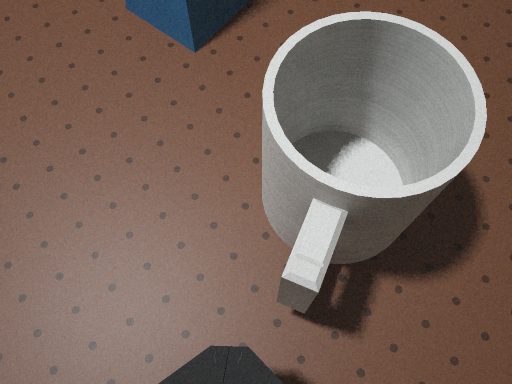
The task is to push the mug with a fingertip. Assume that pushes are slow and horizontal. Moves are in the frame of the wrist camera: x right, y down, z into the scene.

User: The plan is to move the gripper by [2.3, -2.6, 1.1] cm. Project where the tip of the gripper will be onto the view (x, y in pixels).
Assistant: [299, 266]

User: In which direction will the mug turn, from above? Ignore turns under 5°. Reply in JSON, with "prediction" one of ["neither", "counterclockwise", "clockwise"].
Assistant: {"prediction": "neither"}

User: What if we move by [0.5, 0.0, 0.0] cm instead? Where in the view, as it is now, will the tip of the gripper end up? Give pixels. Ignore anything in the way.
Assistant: [246, 354]

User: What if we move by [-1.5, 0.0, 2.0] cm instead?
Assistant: [192, 334]

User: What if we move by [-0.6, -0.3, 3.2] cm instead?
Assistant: [220, 315]
